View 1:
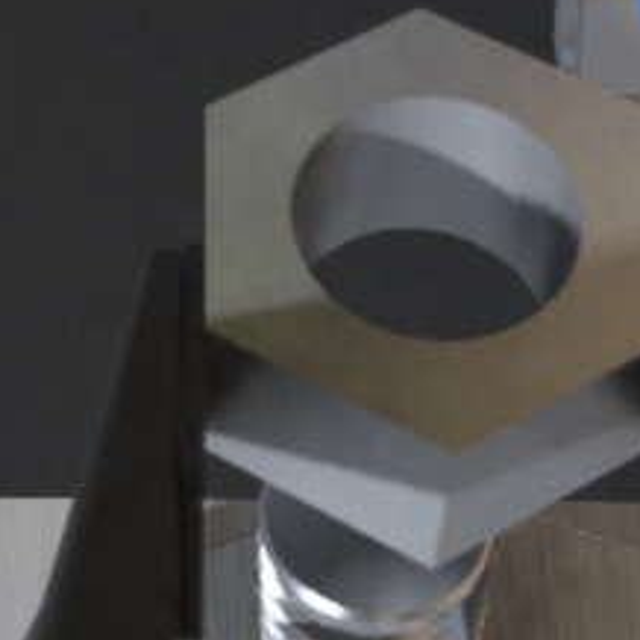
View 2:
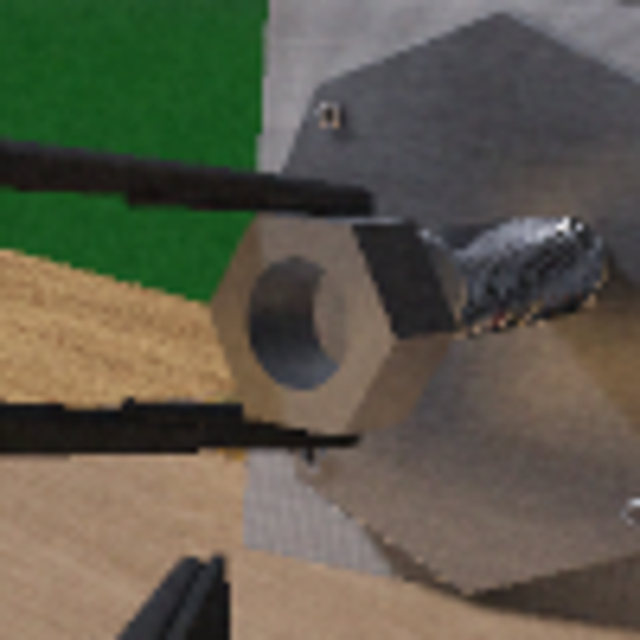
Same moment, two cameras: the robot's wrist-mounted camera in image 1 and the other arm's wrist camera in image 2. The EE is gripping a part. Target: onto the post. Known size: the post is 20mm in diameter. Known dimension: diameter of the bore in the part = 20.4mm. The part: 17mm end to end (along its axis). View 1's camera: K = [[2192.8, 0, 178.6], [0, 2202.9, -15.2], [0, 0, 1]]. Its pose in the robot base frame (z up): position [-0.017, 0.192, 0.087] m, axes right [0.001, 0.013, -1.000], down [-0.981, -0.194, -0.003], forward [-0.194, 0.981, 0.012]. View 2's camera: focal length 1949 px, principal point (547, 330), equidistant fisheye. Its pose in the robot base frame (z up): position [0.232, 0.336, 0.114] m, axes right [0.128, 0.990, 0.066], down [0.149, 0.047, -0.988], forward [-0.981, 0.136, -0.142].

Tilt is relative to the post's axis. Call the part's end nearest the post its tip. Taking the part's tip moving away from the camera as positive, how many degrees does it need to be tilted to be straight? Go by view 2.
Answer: 5.6°
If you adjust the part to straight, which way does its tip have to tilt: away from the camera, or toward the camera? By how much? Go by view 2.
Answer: Away from the camera, 5.6 degrees
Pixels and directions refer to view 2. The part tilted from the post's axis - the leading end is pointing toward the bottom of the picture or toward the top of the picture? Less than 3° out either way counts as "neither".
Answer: neither
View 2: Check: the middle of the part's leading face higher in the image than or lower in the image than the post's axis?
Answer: lower
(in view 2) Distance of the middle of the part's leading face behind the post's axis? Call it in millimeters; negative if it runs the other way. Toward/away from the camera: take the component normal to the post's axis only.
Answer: -2
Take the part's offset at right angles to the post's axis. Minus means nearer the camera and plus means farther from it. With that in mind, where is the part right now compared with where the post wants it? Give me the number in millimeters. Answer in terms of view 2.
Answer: -2 mm
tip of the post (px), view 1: (376, 513)
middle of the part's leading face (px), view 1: (416, 341)
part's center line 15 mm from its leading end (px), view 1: (433, 230)
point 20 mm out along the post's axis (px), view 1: (391, 365)
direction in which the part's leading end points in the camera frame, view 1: [0.01, 0.64, 0.77]
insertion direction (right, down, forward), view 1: [0.01, 0.72, 0.70]
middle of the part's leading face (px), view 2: (364, 314)
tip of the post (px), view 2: (412, 290)
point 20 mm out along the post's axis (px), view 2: (351, 300)
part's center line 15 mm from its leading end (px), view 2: (305, 322)
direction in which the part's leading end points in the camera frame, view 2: [0.52, -0.09, 0.85]
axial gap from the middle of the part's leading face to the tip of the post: 20 mm
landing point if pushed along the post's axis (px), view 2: (424, 304)
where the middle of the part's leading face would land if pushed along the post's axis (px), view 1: (400, 487)
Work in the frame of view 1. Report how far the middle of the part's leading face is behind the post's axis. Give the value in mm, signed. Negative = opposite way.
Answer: 3
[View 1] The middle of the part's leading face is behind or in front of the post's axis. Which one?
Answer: behind
